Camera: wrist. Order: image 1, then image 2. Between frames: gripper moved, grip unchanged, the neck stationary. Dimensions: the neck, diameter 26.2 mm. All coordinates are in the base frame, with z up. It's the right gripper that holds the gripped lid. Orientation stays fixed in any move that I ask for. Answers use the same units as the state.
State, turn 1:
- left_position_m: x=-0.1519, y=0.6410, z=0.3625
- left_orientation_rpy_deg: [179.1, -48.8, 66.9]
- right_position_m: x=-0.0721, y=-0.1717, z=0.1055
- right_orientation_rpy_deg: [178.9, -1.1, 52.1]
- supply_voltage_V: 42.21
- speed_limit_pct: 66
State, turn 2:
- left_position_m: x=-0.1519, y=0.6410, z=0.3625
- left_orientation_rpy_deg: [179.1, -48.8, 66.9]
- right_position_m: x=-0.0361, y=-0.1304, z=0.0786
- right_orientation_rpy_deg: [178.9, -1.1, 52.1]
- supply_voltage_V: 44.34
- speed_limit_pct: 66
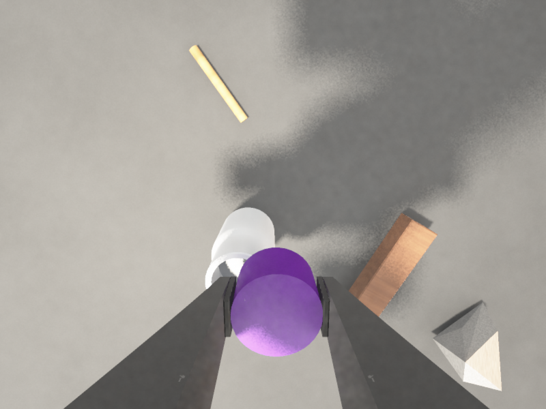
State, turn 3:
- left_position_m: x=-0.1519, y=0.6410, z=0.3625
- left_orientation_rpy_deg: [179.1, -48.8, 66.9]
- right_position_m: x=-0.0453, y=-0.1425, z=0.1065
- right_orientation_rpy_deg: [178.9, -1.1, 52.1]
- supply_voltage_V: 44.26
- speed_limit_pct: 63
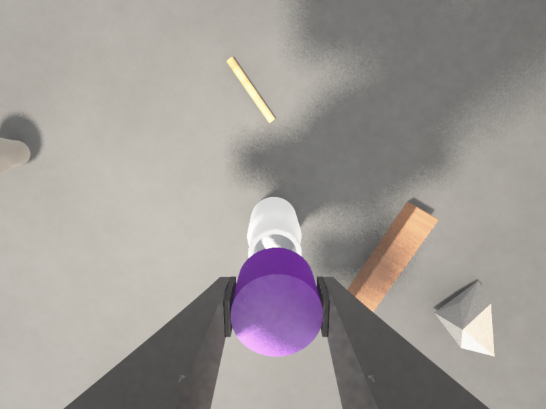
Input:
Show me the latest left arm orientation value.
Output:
[179.1, -48.8, 66.9]
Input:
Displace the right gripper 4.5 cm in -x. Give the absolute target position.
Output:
x=-0.0903, y=-0.1425, z=0.1065
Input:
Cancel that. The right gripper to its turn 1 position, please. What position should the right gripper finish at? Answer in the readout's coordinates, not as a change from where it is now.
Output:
x=-0.0721, y=-0.1717, z=0.1055
